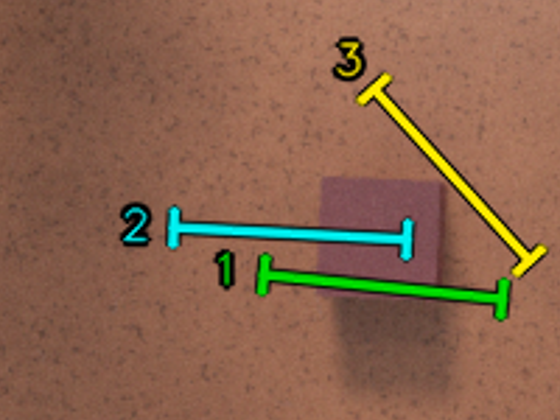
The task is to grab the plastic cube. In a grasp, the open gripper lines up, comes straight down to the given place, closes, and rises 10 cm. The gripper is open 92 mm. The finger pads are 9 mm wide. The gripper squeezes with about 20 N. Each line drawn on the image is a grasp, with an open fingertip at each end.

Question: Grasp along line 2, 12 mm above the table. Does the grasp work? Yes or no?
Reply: No
